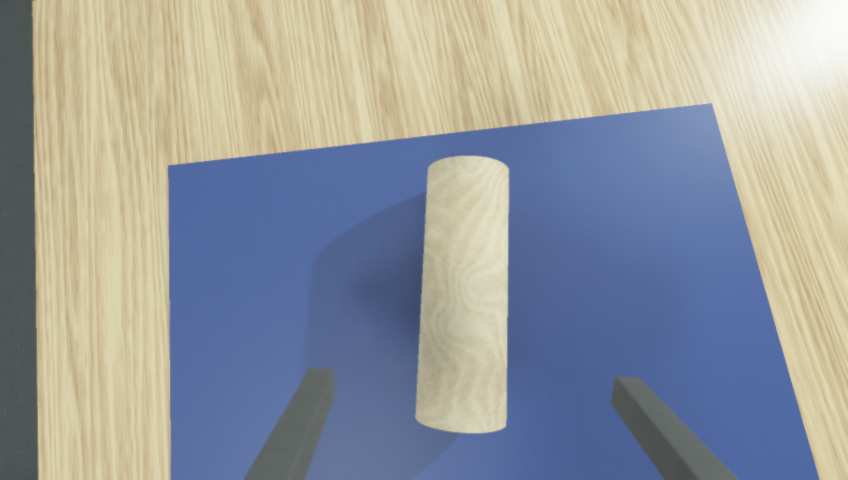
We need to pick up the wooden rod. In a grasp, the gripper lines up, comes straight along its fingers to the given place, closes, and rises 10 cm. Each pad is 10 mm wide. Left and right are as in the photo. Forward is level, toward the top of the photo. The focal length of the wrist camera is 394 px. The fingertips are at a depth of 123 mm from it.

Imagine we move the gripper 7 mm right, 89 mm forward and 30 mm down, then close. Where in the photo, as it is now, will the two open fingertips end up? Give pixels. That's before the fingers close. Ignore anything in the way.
[374, 152] and [576, 158]

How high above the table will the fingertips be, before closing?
47 mm

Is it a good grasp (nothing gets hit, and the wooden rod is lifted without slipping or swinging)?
No

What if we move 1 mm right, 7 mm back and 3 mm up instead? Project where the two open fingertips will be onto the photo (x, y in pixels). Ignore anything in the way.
[334, 410] and [623, 418]

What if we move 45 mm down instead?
[356, 364] and [561, 370]

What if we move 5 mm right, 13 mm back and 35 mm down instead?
[365, 403] and [586, 409]

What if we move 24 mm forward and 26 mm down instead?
[351, 306] and [574, 313]

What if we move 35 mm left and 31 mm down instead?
[262, 369] and [485, 375]

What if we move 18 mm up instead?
[320, 394] and [645, 403]

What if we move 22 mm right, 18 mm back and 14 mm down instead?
[406, 429] and [661, 437]
